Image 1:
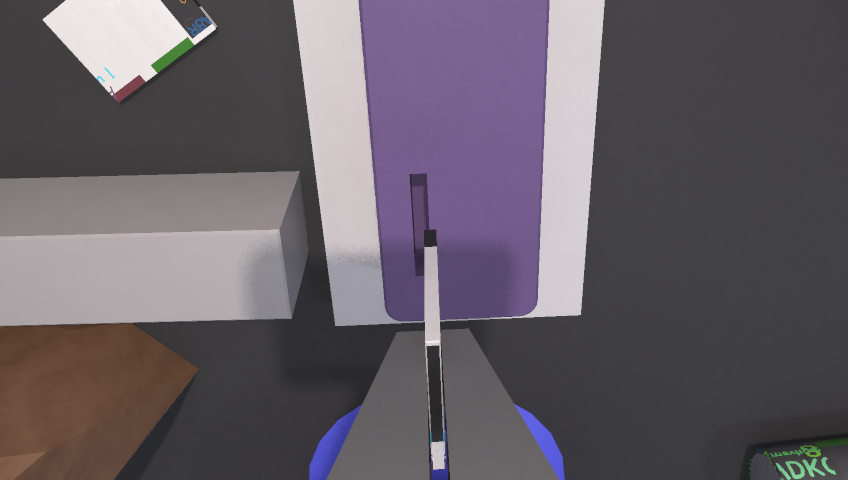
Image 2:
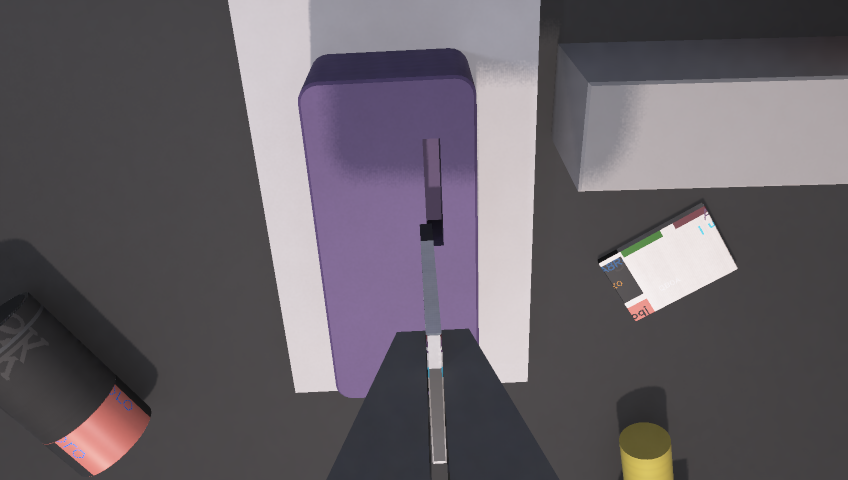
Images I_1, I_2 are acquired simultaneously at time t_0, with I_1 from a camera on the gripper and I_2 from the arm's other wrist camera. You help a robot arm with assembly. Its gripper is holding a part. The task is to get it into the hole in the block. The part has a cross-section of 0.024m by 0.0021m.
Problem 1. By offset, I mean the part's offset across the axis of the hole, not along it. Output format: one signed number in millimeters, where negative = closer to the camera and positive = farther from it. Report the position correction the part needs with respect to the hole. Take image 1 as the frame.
3
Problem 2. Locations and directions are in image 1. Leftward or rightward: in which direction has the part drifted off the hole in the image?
Rightward
